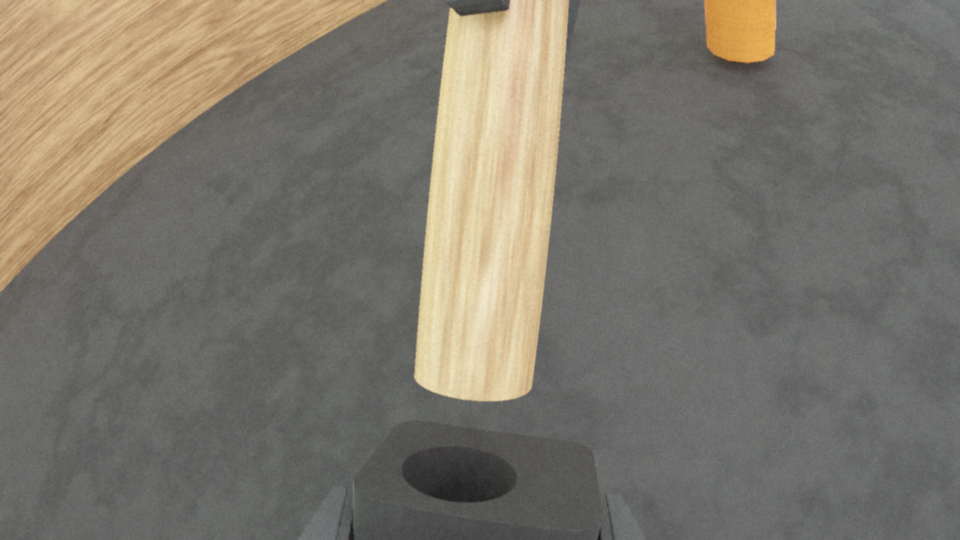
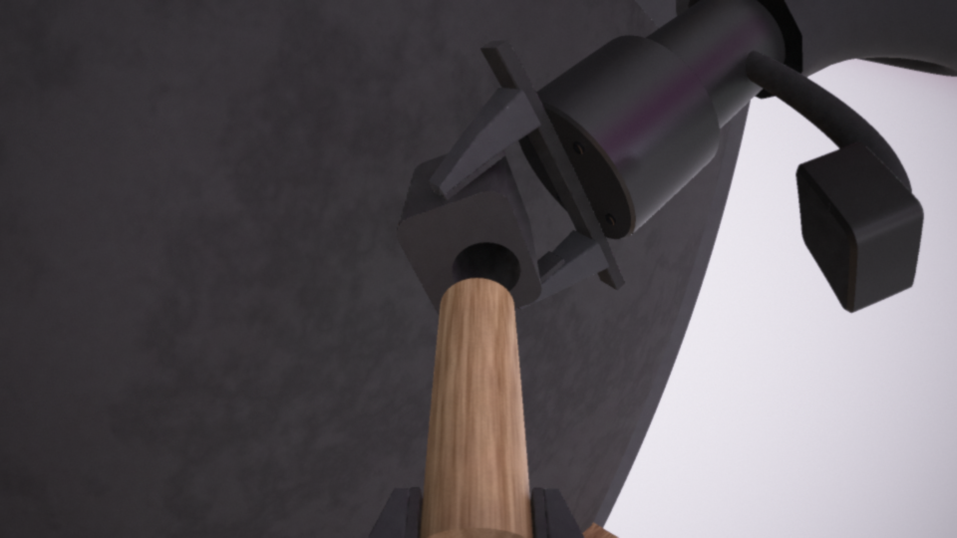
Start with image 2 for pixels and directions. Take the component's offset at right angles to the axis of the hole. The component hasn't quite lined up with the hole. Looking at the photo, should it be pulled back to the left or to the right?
It should be pulled back to the right.

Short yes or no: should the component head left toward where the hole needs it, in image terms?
No

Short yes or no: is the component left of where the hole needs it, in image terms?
Yes
